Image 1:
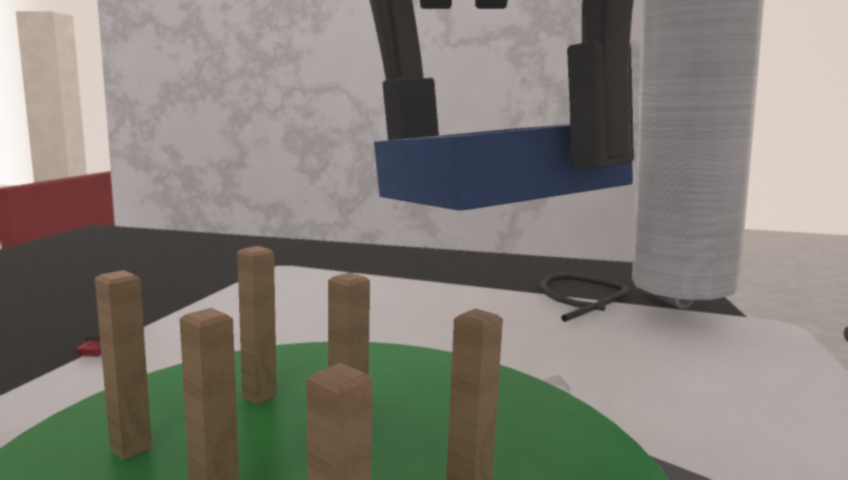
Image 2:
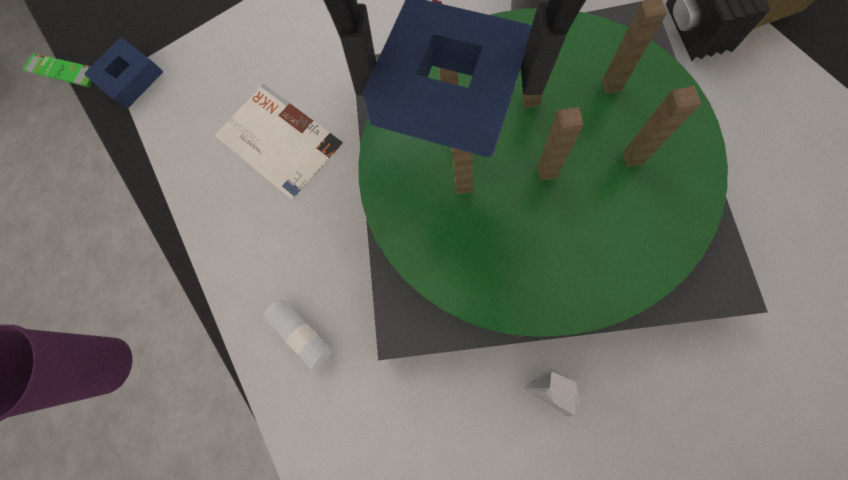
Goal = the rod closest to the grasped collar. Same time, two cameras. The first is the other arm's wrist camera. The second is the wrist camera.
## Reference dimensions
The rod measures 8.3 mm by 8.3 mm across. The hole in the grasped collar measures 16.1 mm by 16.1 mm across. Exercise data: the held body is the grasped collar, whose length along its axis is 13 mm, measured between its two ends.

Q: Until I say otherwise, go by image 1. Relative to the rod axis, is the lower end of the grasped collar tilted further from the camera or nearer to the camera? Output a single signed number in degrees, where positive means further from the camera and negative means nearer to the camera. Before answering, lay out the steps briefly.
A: If it were straight, the grasped collar would be seen about 82° from end-on
It's seen about 84° from end-on
Its back end leans 84 - 82 = 2° further from the camera, so its lower end points nearer to the camera
Answer: -2
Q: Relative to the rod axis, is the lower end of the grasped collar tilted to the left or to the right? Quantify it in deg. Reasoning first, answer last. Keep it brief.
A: Lower end at [497, 190]
10 mm back along its center line: [494, 145]
If it were straight, that would be at [500, 145]
The difference has a component of 5.8 px to the left
At about 4.6 px/mm, that's 5.8 / 4.6 = 1.3 mm
Its back end leans asin(1.3 / 10) = 7° that way, so its lower end points to the right
Answer: 7° right
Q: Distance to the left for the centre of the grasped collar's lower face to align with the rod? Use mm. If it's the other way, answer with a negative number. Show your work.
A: Lower end at [497, 190], rod at [478, 314]
Gap along the axis ≈ 29.8 mm
Pushed straight on, it lands at [489, 317]
Its miss has a component of 10.8 px to the right
Scale that way ≈ 4.29 px/mm
Offset = 10.8 / 4.29 = 2.5 mm
Answer: +2.5
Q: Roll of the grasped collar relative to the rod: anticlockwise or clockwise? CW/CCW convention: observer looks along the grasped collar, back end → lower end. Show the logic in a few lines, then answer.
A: Across its lower end, its midline runs from [412, 203] to [572, 180]
Matched to the rod, that would run from [439, 205] to [542, 179]
So it's rolled about 25° clockwise
Answer: Clockwise
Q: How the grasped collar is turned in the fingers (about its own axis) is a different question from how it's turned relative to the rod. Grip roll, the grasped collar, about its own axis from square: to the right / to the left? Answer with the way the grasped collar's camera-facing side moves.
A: Left
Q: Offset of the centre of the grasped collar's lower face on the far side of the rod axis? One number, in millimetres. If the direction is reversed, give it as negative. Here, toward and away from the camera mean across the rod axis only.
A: -1.9
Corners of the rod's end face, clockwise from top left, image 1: [460, 314], [475, 308], [497, 314], [482, 321]
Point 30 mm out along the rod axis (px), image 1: [486, 188]
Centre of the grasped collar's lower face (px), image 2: [447, 90]
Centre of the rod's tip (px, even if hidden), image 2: [460, 135]
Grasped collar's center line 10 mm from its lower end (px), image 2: [449, 67]
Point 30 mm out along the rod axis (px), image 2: [457, 88]
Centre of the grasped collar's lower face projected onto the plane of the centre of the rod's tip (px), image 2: [452, 136]
